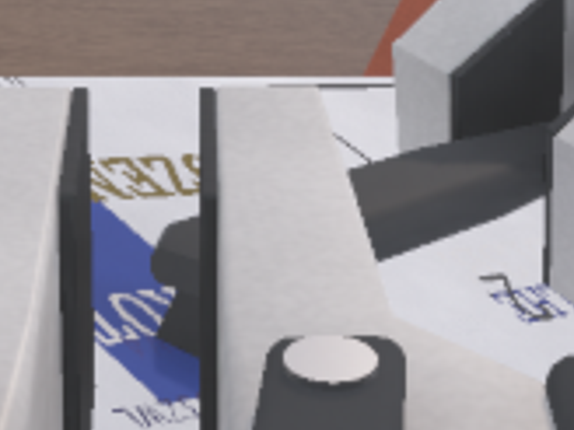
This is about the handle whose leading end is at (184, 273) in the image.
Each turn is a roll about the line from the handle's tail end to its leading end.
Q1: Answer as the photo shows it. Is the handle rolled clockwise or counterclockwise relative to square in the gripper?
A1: counterclockwise
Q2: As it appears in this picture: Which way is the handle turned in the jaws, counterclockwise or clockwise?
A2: counterclockwise
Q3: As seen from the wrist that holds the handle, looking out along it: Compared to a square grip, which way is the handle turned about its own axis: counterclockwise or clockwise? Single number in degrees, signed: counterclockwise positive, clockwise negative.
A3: -16.2
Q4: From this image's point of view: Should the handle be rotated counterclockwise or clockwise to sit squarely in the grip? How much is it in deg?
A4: clockwise, 16.2 degrees
